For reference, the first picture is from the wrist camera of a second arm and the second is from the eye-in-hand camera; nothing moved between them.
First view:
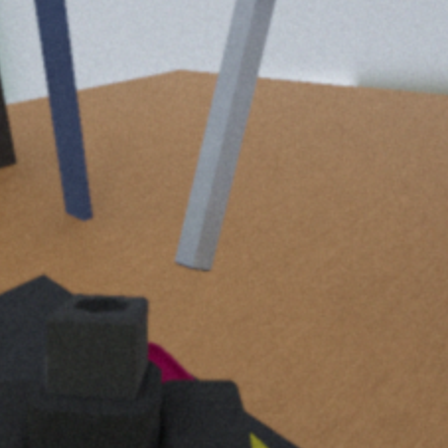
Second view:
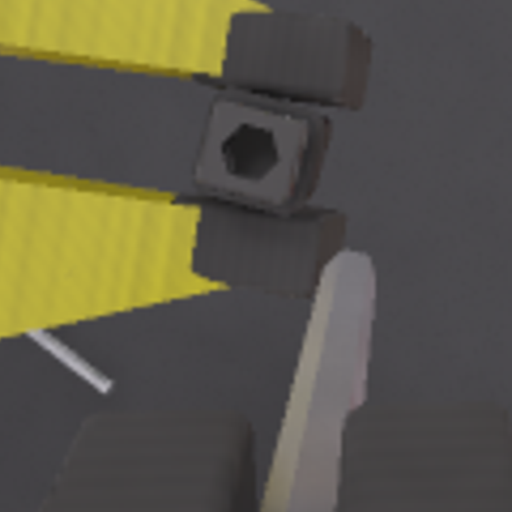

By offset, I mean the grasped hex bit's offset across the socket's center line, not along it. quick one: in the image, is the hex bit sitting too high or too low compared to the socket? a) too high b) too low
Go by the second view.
b
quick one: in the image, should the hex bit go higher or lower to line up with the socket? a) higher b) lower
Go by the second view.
a
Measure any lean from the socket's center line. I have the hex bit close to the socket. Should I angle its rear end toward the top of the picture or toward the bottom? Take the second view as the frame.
Top
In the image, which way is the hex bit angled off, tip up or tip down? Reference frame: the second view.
Tip up
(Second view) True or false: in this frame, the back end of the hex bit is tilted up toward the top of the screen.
False
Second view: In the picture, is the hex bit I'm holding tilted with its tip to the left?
No
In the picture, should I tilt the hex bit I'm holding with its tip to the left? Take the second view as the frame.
Yes
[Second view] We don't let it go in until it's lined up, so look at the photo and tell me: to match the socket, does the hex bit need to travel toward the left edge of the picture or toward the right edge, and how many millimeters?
Toward the left edge, 9.4 mm
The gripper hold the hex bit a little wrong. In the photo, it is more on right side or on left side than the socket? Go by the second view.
Right side
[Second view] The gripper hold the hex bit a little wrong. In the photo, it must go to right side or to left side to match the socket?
Left side
